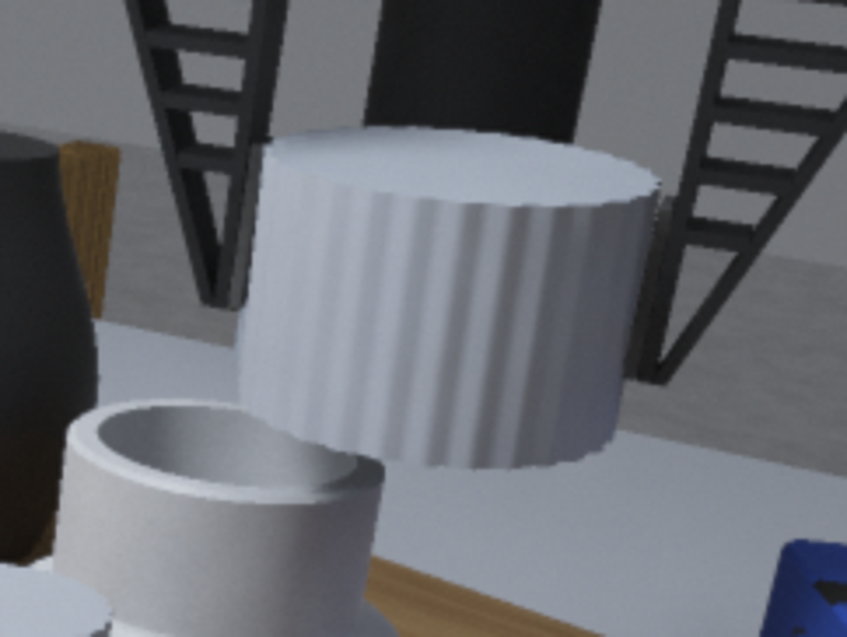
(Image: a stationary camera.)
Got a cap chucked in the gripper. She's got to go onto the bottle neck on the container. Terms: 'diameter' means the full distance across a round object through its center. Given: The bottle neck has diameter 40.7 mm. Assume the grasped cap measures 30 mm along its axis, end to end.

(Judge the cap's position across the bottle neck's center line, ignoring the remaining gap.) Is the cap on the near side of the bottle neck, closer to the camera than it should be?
Yes
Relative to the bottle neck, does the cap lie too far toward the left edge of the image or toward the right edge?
It lies too far toward the right edge.
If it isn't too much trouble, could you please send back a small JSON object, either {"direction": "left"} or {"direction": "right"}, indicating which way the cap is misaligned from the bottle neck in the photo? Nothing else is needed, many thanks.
{"direction": "right"}
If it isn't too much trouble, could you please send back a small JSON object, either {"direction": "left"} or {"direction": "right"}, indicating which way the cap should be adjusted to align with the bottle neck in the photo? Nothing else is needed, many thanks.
{"direction": "left"}
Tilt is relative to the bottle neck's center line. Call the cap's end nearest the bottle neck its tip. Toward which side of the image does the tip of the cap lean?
Right
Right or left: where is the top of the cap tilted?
left
